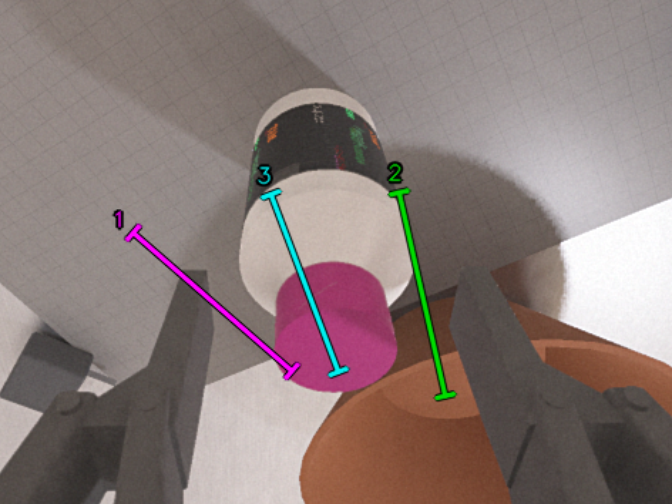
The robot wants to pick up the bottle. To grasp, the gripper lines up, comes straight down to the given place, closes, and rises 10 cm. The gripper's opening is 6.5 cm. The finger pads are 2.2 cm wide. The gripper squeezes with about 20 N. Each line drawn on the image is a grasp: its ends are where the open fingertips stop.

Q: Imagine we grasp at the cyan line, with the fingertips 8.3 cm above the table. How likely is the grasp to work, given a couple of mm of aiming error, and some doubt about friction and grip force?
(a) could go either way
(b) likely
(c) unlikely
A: b
